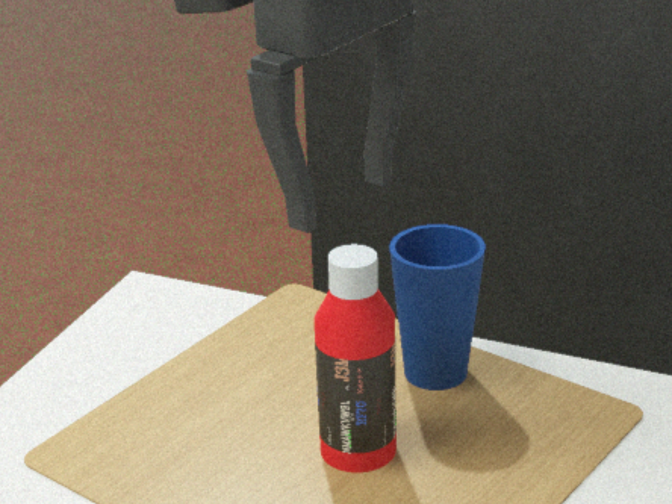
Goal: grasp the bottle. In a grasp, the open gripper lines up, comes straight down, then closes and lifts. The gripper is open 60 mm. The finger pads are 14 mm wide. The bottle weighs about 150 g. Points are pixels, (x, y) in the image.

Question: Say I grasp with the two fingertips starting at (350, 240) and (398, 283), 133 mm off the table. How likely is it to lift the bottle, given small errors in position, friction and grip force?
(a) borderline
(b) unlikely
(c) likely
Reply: a
